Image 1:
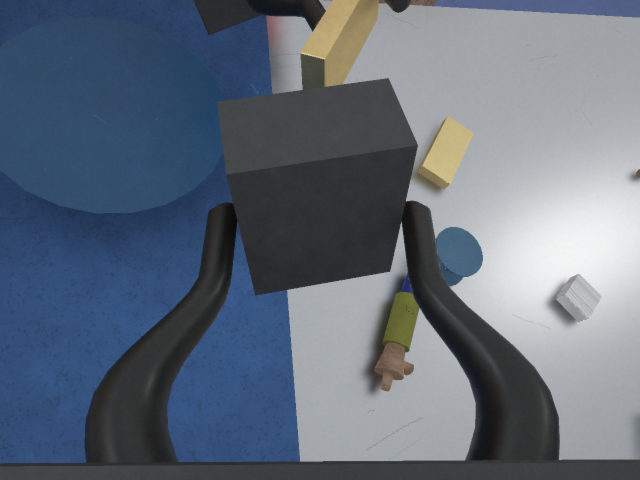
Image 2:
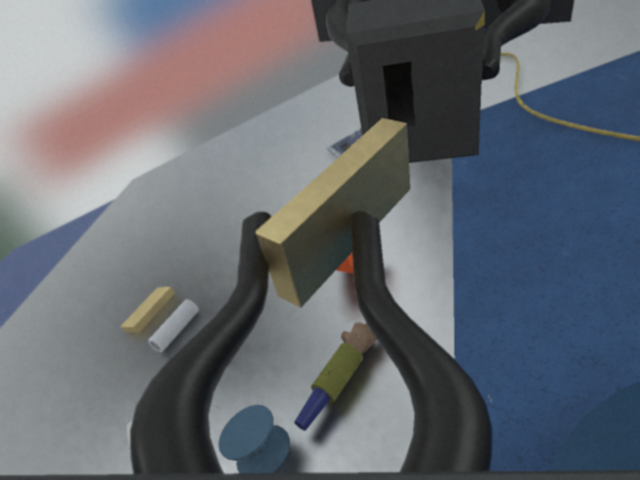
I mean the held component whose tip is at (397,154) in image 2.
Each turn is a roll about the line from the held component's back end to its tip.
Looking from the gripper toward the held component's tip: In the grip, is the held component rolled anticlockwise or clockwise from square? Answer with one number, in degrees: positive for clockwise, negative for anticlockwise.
-13

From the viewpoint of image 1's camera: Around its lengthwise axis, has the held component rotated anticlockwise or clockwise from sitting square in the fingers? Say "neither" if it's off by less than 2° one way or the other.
clockwise

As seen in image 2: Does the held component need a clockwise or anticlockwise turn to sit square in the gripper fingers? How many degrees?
13° clockwise

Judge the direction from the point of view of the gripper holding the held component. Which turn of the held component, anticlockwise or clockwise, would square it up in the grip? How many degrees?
13° clockwise
